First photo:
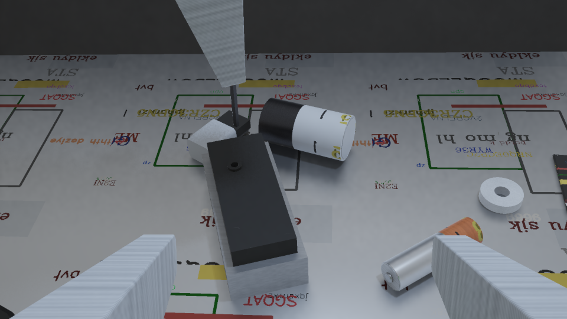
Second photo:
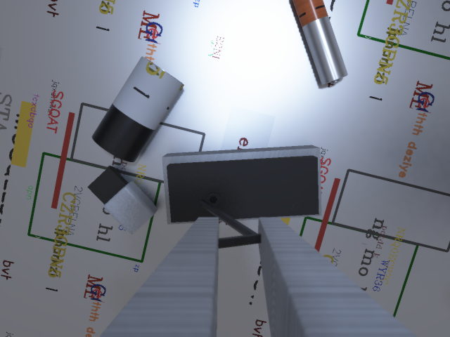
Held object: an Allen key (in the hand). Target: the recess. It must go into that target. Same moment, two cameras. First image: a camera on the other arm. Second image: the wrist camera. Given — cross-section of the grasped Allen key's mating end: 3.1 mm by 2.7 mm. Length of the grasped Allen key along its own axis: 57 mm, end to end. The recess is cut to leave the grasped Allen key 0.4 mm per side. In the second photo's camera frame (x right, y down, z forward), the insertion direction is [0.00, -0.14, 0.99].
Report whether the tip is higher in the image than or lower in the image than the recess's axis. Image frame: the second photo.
Higher
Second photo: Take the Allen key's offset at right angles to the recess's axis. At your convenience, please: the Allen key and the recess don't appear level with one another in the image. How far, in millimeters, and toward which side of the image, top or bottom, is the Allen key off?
Toward the top, 3.5 mm
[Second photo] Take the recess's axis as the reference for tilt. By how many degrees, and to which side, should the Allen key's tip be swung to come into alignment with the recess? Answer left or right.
22 degrees, right
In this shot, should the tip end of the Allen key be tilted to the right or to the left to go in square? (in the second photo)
It should be tilted to the right.
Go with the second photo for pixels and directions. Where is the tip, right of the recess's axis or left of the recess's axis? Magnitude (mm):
Left, 4.4 mm
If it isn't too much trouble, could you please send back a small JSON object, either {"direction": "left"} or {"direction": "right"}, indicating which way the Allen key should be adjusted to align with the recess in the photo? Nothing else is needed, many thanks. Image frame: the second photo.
{"direction": "right"}
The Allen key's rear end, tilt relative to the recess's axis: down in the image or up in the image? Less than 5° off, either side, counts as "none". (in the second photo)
none
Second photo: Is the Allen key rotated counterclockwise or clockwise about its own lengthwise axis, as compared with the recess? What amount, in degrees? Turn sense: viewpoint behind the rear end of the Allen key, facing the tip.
Unclear from this view: somewhere between 23° clockwise and 15° counterclockwise. I'd look again from closer, or from another side.
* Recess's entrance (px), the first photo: (234, 164)
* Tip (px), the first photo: (236, 124)
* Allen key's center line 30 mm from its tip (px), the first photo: (233, 89)
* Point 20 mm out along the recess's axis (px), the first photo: (230, 133)
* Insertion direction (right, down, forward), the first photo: [0.05, 0.74, 0.67]
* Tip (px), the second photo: (201, 202)
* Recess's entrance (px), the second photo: (213, 199)
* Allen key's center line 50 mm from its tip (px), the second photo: (248, 233)
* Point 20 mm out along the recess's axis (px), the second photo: (211, 209)
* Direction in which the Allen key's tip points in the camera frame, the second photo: [-0.36, -0.12, 0.92]
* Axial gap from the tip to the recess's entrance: 21.2 mm
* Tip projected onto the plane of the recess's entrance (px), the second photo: (204, 192)
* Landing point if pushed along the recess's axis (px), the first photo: (240, 157)
